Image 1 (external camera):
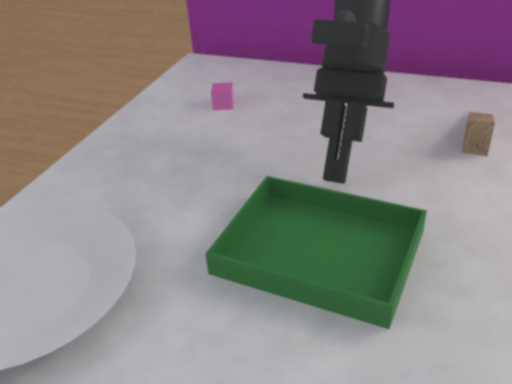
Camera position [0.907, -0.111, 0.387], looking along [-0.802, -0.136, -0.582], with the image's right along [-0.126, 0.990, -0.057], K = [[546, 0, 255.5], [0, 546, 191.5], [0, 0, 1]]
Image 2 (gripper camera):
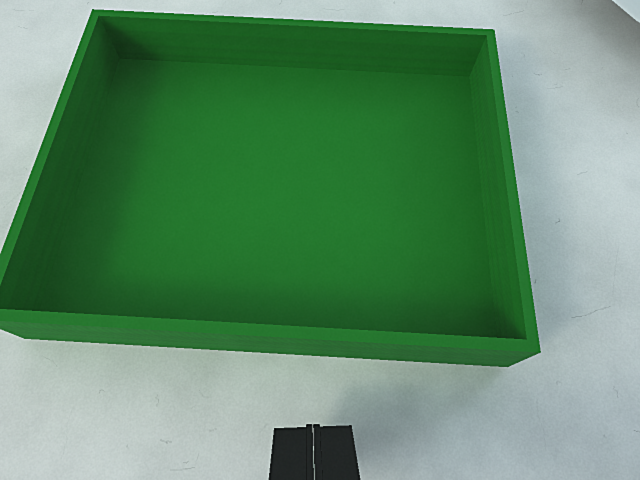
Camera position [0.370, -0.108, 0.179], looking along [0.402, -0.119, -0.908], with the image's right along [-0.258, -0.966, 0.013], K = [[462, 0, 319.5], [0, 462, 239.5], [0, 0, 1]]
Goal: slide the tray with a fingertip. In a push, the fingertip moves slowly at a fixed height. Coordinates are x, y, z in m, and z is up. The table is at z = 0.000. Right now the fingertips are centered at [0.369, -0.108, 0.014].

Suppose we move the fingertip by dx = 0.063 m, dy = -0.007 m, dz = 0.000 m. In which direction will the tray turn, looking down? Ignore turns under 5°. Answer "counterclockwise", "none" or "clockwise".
none

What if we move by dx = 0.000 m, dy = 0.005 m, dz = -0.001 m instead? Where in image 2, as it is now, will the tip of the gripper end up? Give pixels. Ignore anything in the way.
[298, 457]
